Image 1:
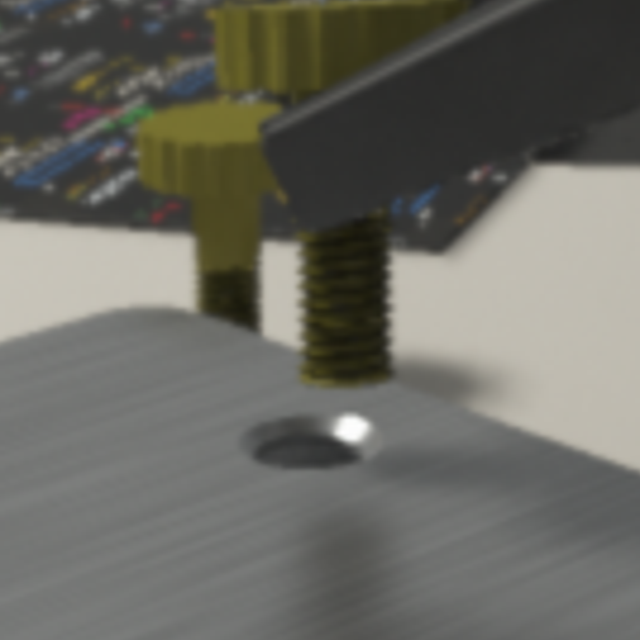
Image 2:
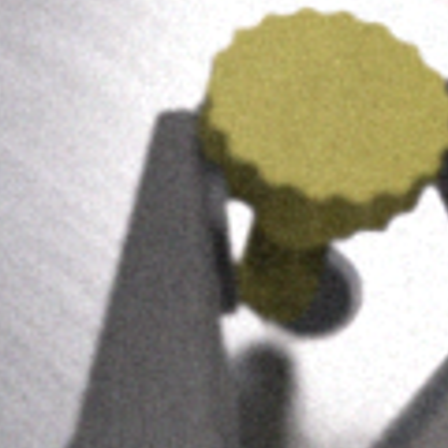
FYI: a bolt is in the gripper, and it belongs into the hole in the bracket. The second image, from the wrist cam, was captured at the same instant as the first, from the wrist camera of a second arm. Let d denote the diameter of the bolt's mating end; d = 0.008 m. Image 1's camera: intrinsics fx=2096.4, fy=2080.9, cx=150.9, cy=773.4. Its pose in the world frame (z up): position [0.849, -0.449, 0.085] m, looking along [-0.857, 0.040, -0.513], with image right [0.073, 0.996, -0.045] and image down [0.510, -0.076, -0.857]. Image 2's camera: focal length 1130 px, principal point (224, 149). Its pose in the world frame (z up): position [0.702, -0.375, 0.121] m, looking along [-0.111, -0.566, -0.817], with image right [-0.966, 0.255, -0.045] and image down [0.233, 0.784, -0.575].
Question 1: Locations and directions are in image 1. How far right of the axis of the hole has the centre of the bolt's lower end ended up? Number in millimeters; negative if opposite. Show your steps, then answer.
Tip at (346, 379), hole at (310, 441)
Gap along the axis ≈ 6.8 mm
Pushed straight in, it lands at (346, 458)
Its miss has a component of 35.9 px right
Scale that way ≈ 12.11 px/mm
Offset = 35.9 / 12.11 = 3.0 mm
So: 3.0
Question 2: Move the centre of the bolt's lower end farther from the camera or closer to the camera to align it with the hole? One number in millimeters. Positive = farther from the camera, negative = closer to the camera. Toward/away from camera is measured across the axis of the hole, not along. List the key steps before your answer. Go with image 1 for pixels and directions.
Image 1: tip at (346, 379), hole at (310, 441)
Image 2: tip at (273, 288), hole at (306, 289)
Let g be the gap along the axis, d the offset away from image 1's camera, and s the offset to the right in image 1
s ≈ 3.0 mm
In image 1 it looks 4.9 mm out along the axis: 0.93 g + 0.37 d = 4.9
In image 2 it looks -3.2 mm across the axis (right is positive): 0.98 d + 0.18 s = -3.2
Solving: g = 6.8 mm, d = -3.8 mm
So: 3.8
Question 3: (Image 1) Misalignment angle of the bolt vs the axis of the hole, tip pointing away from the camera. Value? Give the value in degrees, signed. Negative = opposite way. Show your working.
If it were straight, the bolt would be seen about 70° from end-on
It's seen about 79° from end-on
Its back end leans 79 - 70 = 9° farther from the camera, so its tip points closer to the camera
So: -9
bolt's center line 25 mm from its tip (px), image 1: (341, 53)
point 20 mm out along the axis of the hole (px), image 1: (308, 205)
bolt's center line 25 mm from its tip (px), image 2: (322, 125)
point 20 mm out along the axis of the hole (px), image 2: (310, 180)
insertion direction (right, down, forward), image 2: [0.04, 0.58, 0.82]
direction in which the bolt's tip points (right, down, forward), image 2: [-0.12, 0.60, 0.79]
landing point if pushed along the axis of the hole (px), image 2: (273, 320)
